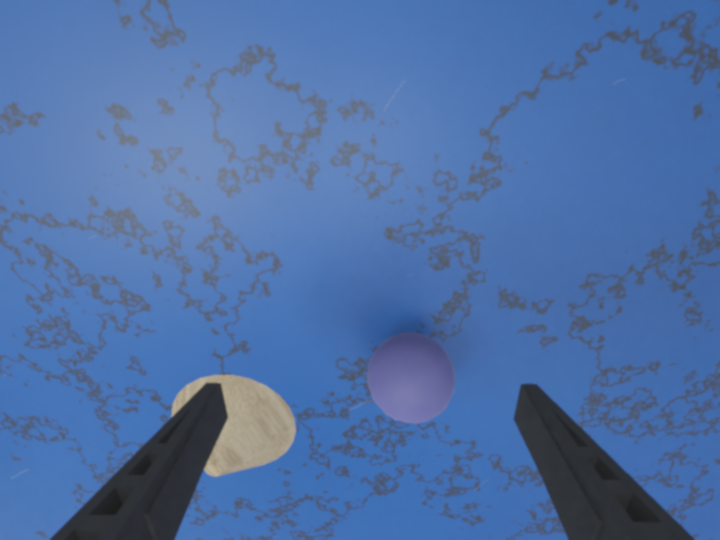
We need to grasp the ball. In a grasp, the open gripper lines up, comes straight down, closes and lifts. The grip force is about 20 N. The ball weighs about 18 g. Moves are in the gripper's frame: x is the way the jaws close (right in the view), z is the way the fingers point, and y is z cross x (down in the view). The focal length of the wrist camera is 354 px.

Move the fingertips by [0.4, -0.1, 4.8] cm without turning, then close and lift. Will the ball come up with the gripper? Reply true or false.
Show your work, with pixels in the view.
Open fingertips: [272, 321] and [485, 320]
Their height above the table: 0.9 cm
Way in: clear.
The fingers overlap it by 2.3 cm from their tips.
They only catch its edge, so the first finger pushes it aside.
Answer: false

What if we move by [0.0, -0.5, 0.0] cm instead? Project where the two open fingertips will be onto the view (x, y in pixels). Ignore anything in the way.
[222, 387] and [519, 389]

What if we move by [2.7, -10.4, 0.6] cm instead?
[273, 36] and [701, 27]

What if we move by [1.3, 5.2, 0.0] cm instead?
[278, 502] and [527, 505]

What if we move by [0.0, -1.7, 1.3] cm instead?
[230, 336] and [510, 336]

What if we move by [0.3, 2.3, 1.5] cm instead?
[256, 417] and [501, 418]

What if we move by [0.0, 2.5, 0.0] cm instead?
[236, 453] and [505, 456]

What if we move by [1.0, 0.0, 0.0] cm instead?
[254, 400] and [546, 401]

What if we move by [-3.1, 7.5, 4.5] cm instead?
[222, 446] and [402, 447]
